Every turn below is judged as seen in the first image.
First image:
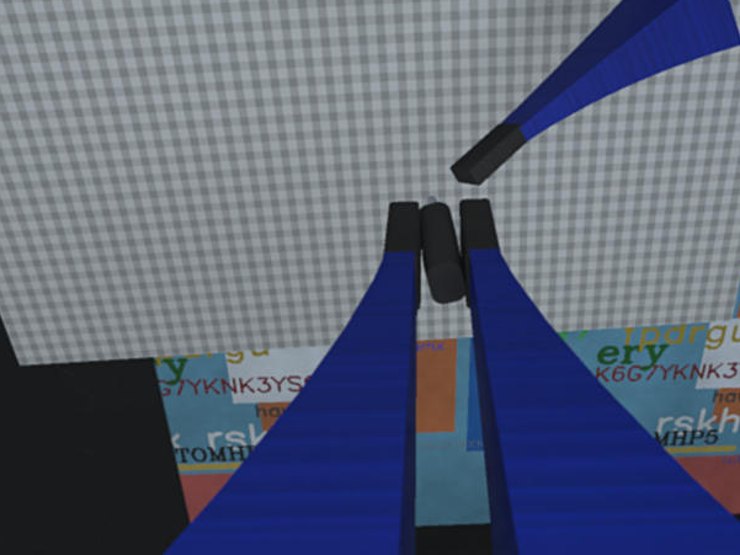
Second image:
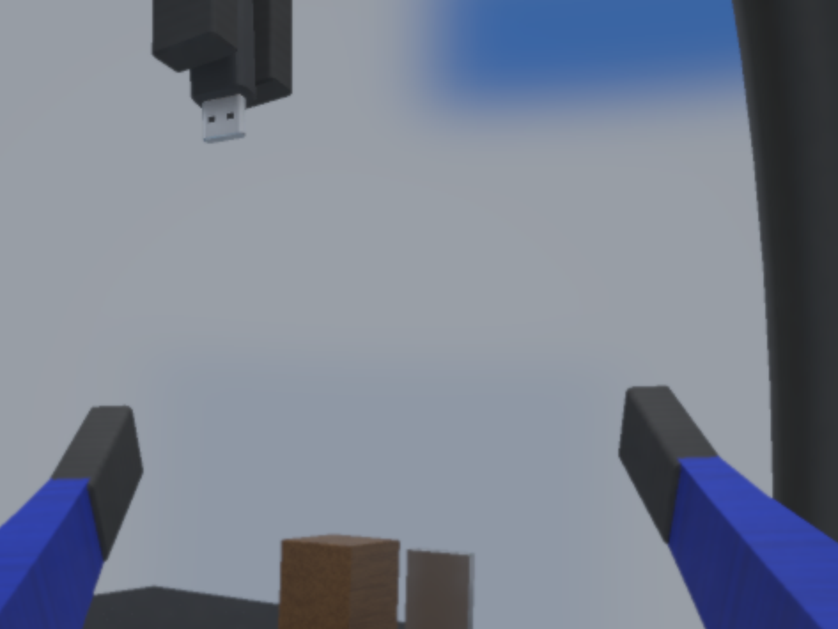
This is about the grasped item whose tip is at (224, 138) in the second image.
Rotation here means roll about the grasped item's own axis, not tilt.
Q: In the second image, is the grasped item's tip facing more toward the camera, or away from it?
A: Toward

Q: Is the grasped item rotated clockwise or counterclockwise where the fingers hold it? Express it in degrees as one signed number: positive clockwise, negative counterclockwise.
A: -11
